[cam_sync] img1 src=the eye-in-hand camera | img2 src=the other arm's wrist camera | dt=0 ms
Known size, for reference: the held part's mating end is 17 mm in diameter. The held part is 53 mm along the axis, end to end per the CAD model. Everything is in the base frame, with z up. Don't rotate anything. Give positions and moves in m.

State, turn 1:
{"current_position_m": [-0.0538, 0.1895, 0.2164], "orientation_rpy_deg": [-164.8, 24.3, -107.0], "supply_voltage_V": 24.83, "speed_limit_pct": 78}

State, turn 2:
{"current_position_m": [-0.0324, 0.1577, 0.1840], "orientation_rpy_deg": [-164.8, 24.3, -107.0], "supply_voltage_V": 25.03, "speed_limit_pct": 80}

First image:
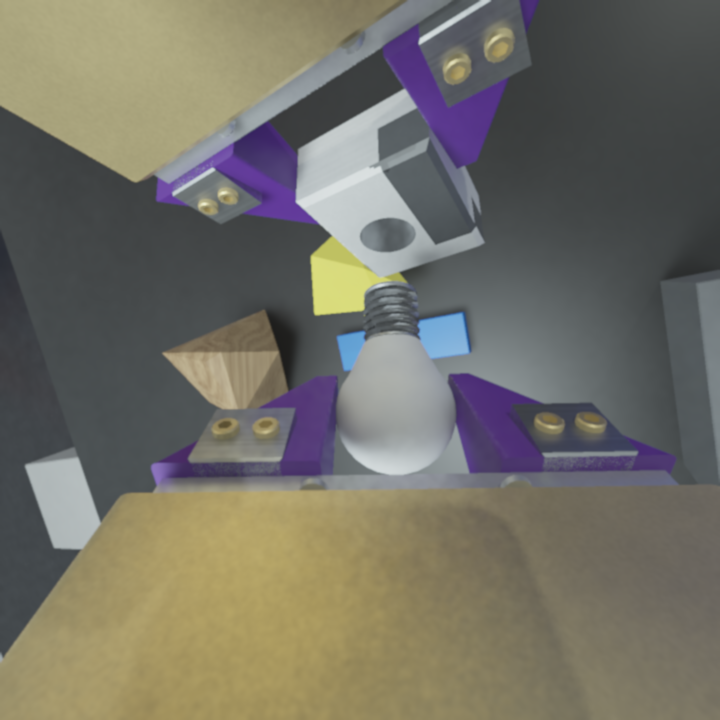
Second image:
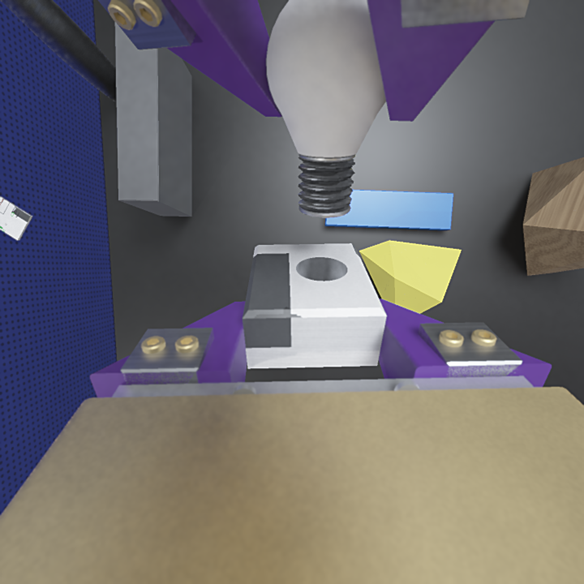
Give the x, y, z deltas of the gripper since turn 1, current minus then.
[0.0214, -0.0318, -0.0324]
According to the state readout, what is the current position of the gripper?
[-0.0324, 0.1577, 0.1840]
